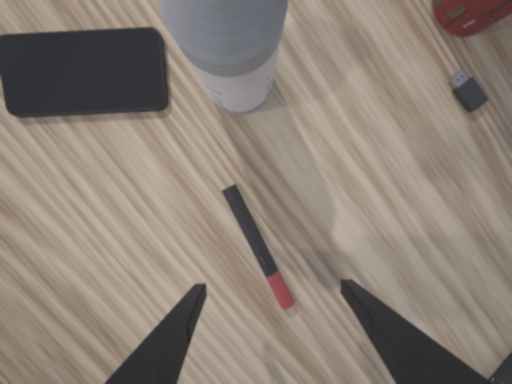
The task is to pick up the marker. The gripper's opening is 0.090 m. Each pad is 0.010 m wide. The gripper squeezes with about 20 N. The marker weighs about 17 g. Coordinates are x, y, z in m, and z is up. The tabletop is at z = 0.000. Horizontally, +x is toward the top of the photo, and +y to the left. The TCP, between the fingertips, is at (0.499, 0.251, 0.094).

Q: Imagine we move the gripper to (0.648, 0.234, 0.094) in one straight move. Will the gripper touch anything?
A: Yes

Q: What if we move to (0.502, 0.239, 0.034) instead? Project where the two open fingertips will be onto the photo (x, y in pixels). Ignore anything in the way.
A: (232, 252) and (329, 250)

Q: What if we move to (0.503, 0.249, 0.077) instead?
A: (214, 272) and (335, 269)

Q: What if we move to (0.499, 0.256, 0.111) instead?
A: (192, 304) and (342, 300)

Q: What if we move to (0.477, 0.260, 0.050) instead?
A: (207, 287) and (311, 284)
